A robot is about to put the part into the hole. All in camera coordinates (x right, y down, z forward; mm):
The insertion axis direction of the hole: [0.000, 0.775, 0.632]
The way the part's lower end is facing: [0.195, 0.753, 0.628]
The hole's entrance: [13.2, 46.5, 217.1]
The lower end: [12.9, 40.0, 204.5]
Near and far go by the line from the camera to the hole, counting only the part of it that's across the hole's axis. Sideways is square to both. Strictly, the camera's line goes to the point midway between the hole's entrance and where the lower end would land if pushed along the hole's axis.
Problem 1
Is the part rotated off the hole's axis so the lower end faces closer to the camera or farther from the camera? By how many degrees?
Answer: Farther, 2 deg

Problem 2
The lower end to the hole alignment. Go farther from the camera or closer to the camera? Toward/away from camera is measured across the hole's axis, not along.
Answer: Farther

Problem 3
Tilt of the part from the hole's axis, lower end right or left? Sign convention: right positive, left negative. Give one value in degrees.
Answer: 11
